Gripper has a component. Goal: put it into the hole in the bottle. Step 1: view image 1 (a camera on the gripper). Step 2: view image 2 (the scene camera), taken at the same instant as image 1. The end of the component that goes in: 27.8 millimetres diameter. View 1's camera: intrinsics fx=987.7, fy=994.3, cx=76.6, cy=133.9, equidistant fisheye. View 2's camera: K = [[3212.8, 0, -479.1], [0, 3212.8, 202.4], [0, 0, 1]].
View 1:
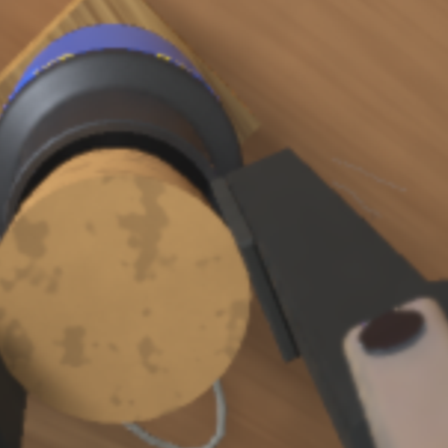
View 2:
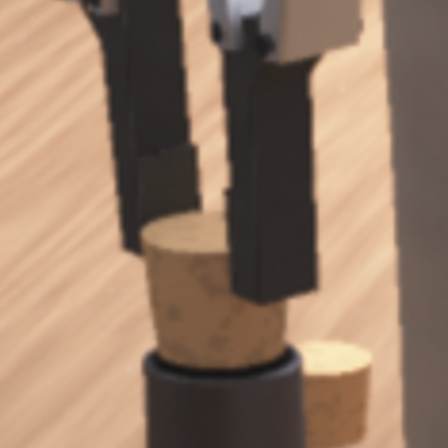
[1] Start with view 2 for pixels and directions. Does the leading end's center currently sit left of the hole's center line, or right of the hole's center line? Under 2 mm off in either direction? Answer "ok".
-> ok
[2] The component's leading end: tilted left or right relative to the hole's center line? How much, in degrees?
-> 0°
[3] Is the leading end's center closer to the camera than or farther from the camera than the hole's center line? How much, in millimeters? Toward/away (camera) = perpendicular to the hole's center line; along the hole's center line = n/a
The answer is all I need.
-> 0.3 mm farther
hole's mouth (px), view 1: [117, 234]
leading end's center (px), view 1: [115, 240]
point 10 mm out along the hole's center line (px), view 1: [119, 258]
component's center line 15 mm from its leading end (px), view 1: [116, 277]
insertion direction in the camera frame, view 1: [0.02, -0.20, 0.98]
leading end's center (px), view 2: [220, 347]
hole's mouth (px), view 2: [222, 356]
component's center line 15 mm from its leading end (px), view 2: [218, 275]
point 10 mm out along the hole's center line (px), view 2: [220, 309]
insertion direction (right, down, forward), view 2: [0.09, 0.96, 0.26]
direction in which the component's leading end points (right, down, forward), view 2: [0.09, 0.96, 0.26]
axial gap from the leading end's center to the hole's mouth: 1.8 mm
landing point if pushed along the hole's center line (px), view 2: [221, 356]
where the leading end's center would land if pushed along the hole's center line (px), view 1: [115, 236]
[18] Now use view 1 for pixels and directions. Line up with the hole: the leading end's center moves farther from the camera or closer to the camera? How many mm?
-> 0.2 mm closer
